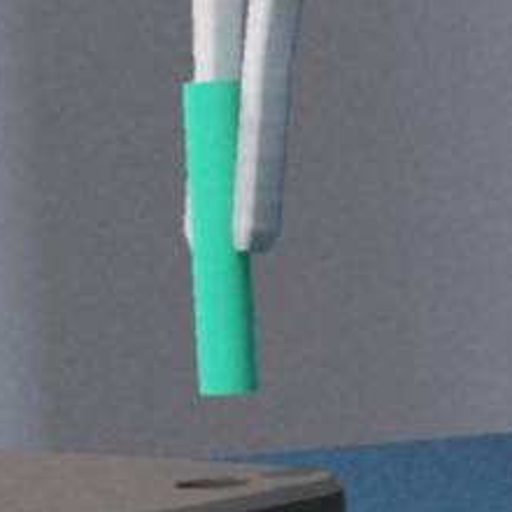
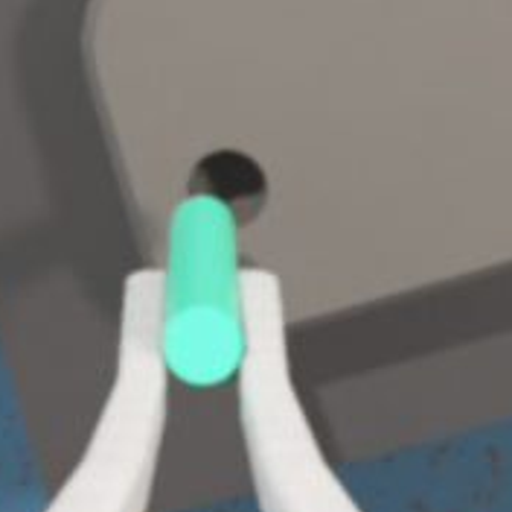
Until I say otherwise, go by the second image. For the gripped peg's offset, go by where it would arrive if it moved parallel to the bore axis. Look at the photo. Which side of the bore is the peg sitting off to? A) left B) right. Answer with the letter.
A
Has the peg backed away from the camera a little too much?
Yes
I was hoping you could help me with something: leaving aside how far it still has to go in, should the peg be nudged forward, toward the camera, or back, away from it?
forward
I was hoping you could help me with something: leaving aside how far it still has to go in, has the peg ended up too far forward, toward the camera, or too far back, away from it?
back
